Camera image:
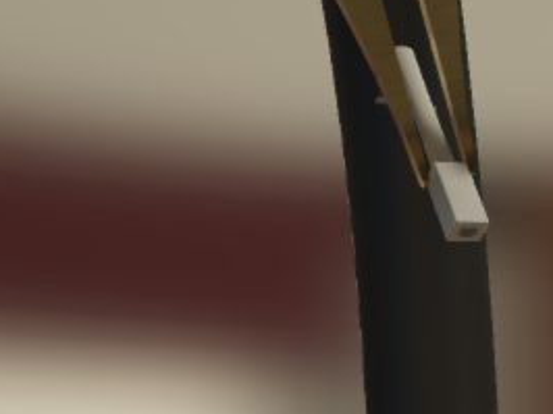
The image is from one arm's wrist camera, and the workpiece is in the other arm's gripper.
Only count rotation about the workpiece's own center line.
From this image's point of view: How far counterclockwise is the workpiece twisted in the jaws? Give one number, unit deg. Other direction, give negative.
-22.9
